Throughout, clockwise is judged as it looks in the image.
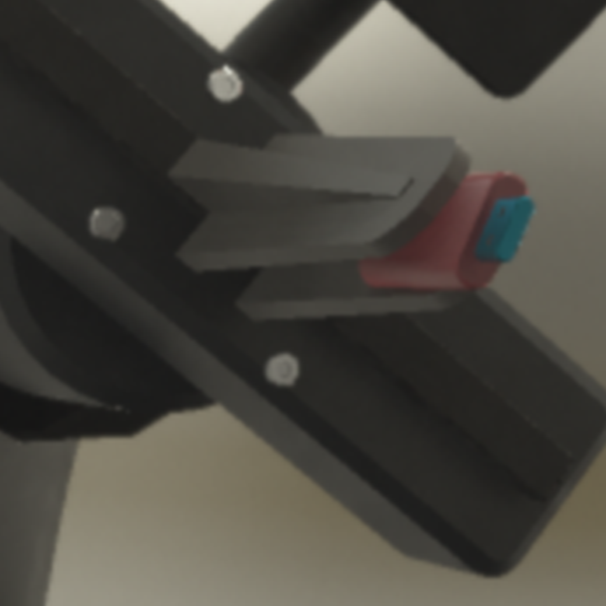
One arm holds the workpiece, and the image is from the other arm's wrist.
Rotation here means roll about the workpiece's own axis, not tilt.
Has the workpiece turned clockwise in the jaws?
No

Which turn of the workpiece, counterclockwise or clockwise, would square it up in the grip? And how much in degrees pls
14.6 degrees clockwise
